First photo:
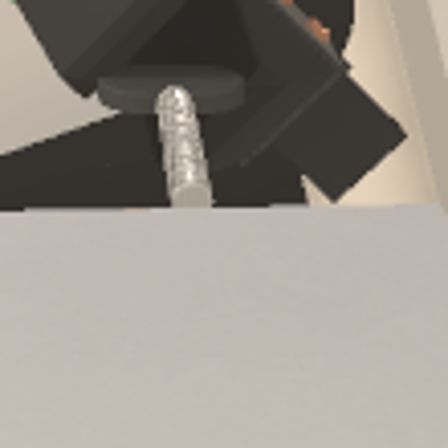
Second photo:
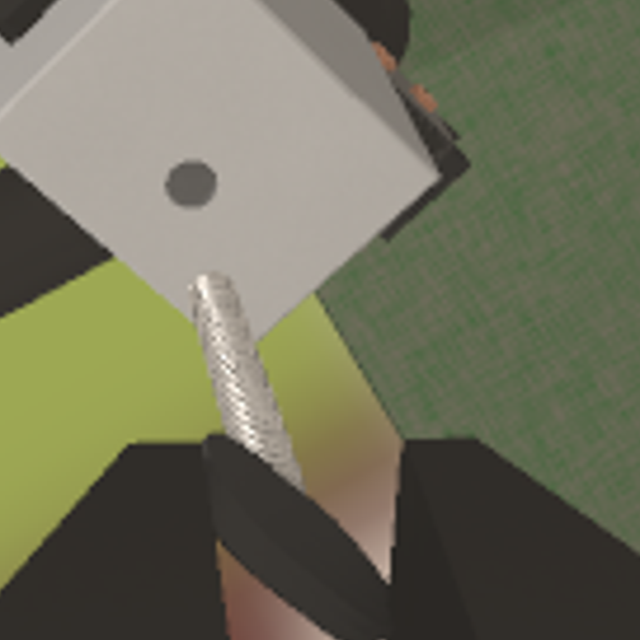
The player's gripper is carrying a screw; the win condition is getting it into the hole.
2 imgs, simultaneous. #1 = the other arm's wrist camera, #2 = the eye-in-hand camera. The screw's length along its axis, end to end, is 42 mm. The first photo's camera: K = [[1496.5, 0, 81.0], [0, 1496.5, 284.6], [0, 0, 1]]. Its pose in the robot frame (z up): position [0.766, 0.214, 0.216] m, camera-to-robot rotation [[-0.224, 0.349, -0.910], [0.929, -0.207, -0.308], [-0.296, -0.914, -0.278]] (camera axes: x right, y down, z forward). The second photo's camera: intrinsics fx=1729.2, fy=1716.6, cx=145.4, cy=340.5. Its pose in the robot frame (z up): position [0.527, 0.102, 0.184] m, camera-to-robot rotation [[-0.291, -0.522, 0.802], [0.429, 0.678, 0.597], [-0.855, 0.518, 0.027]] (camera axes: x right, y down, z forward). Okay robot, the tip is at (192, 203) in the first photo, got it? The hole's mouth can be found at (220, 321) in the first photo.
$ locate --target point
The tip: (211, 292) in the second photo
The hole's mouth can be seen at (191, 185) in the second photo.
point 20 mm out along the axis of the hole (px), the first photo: (196, 216)

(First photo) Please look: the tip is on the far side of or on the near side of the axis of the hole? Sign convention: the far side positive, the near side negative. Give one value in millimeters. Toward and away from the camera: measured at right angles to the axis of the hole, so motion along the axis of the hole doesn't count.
0.1

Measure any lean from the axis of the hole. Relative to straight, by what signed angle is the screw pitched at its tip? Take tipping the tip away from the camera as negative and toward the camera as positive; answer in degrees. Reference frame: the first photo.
+3°

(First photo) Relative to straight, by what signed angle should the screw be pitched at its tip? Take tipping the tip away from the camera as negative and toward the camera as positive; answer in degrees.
-3°
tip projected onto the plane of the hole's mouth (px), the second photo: (192, 183)

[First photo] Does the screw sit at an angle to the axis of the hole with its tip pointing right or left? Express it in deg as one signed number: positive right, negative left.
-1
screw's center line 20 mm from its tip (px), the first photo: (179, 133)
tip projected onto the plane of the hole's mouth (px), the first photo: (219, 323)
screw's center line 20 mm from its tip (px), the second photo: (249, 413)
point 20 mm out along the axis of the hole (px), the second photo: (208, 277)
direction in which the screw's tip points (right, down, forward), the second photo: [-0.10, -0.44, 0.89]
